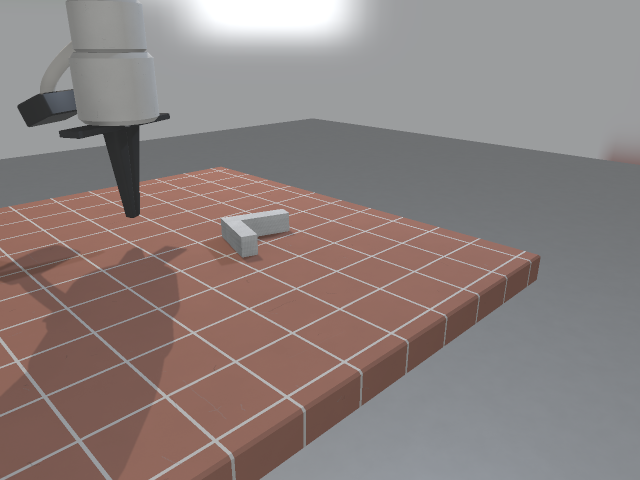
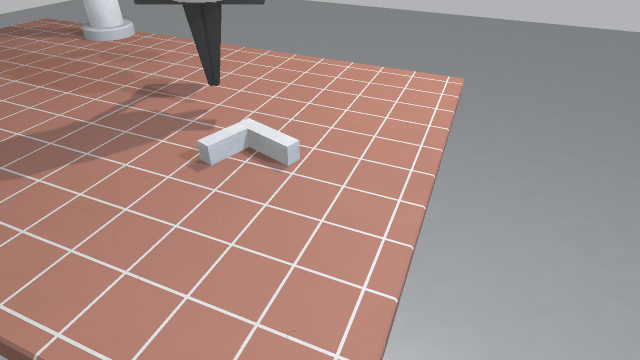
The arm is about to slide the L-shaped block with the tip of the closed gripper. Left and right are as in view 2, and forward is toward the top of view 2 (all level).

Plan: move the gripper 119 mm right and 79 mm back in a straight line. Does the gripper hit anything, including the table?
No.
